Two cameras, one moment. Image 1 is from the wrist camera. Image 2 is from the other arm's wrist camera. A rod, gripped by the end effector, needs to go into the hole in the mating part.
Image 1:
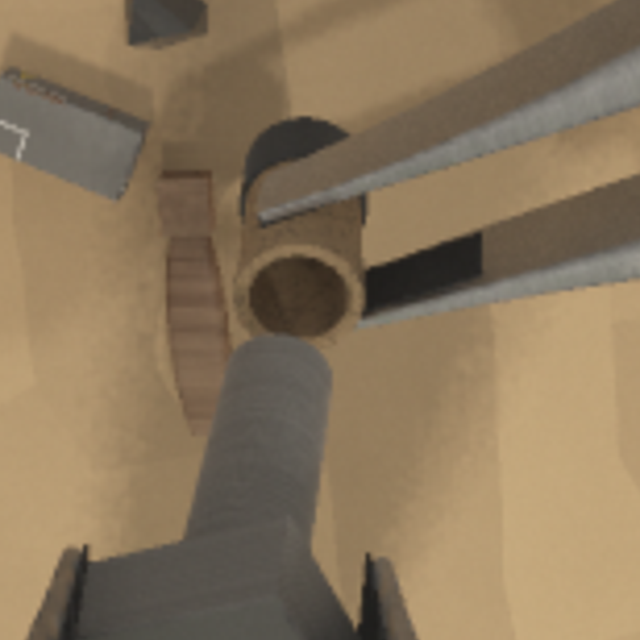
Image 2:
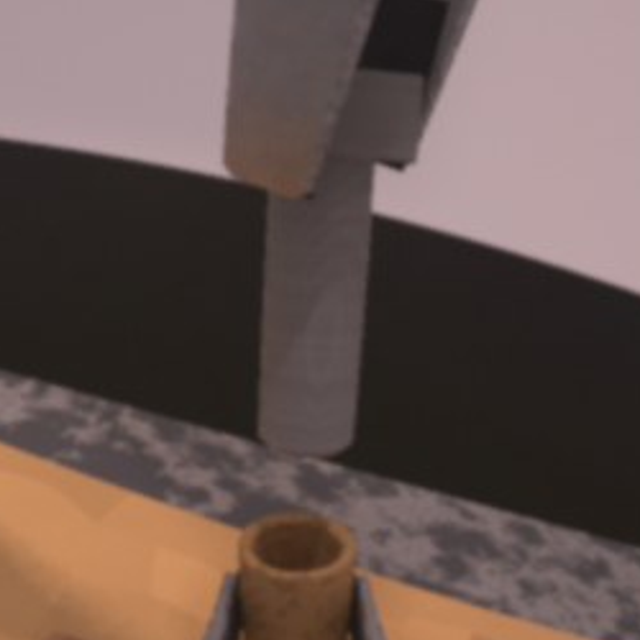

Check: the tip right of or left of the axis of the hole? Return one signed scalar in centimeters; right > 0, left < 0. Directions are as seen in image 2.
0.13
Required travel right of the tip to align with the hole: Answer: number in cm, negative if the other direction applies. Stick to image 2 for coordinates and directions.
-0.13
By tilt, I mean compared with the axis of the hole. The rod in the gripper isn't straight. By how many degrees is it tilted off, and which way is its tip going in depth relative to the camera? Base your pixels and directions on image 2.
3.6°, tip toward the camera
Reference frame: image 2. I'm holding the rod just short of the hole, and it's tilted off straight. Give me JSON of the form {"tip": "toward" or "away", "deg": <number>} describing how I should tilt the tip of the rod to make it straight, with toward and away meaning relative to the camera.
{"tip": "away", "deg": 3.6}
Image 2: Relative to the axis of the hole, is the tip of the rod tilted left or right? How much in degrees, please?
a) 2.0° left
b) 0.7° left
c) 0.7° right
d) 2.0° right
a
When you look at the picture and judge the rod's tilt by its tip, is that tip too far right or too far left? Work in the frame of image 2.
The tip is too far left.
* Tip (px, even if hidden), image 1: (280, 372)
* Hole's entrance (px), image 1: (298, 301)
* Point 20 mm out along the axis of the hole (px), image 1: (295, 363)
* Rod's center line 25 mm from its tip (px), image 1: (262, 464)
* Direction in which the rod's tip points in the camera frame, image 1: [0.13, -0.58, 0.80]
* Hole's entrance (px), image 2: (296, 542)
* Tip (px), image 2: (305, 442)
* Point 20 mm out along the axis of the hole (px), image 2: (298, 460)
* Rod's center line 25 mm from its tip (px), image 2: (312, 322)
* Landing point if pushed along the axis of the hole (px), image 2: (302, 536)
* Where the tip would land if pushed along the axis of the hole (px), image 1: (285, 300)
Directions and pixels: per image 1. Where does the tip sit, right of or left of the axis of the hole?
Left
